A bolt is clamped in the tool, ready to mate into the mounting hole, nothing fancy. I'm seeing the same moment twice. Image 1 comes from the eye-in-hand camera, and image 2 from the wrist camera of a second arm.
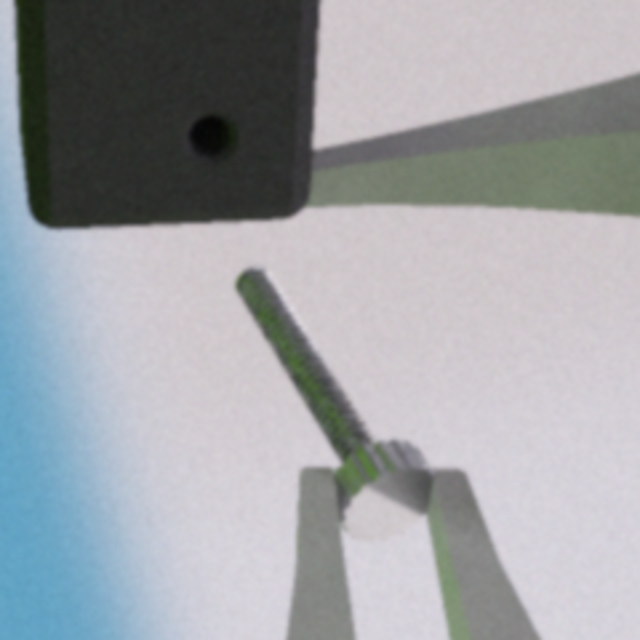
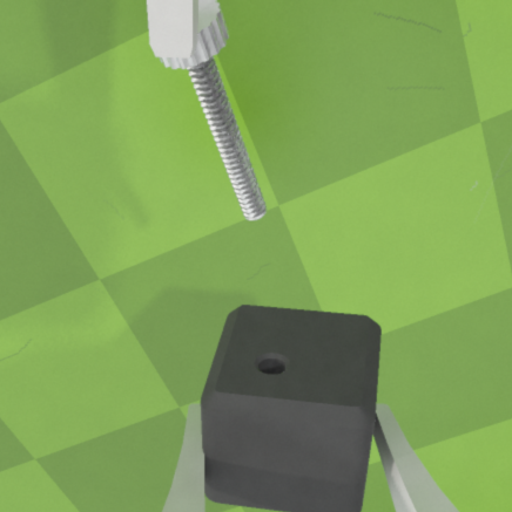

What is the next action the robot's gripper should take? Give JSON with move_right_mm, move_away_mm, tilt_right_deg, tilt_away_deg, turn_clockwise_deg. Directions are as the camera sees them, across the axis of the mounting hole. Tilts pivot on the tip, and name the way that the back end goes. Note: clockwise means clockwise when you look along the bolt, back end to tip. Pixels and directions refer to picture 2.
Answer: {"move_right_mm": 2.6, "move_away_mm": -0.1, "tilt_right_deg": 17, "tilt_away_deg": 13, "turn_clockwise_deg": 0}
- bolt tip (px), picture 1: (251, 279)
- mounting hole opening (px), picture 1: (211, 138)
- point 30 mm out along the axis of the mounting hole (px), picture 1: (265, 292)
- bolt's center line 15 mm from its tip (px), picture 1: (333, 410)
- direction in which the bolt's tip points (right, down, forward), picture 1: [-0.34, -0.70, 0.63]
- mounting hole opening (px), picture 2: (272, 363)
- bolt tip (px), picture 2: (255, 212)
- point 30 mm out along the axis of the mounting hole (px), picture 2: (279, 152)
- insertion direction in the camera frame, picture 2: [0.03, 0.75, 0.66]
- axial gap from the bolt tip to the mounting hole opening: 22.5 mm
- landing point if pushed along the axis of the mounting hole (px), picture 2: (253, 362)
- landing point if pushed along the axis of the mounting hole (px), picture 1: (212, 166)
